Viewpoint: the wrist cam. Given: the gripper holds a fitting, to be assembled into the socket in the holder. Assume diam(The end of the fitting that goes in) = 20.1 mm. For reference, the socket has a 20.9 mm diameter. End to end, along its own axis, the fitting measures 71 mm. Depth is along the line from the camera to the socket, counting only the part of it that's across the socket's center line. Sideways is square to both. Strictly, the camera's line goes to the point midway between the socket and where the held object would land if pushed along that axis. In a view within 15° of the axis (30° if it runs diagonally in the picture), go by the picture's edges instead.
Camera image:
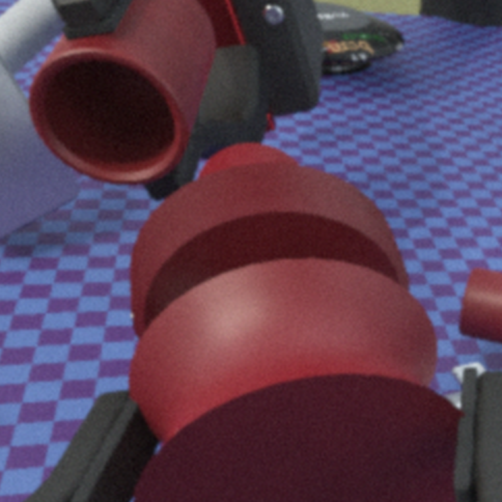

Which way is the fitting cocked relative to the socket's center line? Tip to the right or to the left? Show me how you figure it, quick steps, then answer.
Tip at (252, 188)
50 mm back along its center line: (293, 377)
If it were straight, that would be at (222, 367)
The difference has a component of 71.3 px to the right
At about 7.15 px/mm, that's 71.3 / 7.15 = 10.0 mm
Its back end leans asin(10.0 / 50) = 12° that way, so its tip points to the left
=> Left
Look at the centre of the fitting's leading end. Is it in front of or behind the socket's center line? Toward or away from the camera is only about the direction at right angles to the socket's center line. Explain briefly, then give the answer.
Tip at (252, 188), socket at (110, 122)
Gap along the axis ≈ 2.1 mm
Pushed straight in, it lands at (253, 182)
Its miss has a component of 7.9 px away from the viewer
Scale that way ≈ 4.82 px/mm
Offset = 7.9 / 4.82 = 1.6 mm
=> Behind
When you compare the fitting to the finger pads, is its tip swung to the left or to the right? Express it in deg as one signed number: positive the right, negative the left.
-18
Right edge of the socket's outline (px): (172, 145)
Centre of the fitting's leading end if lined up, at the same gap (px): (107, 127)
